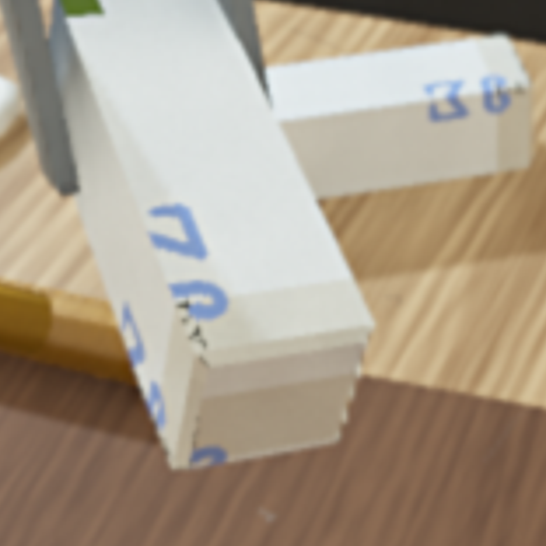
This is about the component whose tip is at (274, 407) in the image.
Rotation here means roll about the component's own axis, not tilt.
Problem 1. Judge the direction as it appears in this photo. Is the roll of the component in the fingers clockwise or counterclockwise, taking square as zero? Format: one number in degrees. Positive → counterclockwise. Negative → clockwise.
-10
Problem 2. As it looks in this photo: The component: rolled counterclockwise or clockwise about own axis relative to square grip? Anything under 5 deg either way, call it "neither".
clockwise
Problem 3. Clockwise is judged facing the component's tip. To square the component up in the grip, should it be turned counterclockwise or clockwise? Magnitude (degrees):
counterclockwise, 10 deg
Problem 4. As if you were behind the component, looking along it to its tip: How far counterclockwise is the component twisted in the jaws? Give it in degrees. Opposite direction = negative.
10
